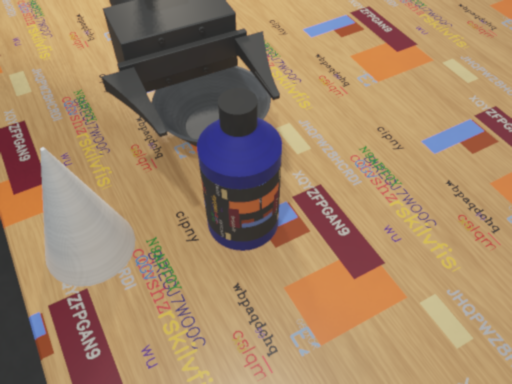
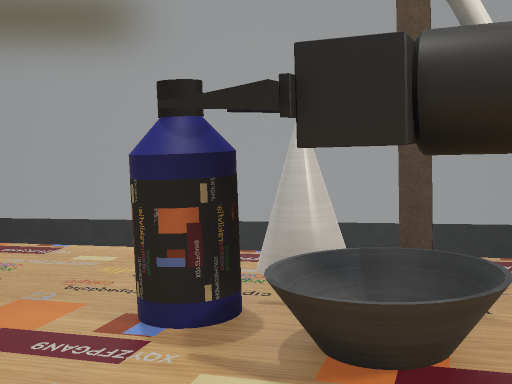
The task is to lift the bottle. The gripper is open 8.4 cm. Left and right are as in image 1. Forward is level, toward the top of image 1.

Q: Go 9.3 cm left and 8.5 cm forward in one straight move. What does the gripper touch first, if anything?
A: Nothing
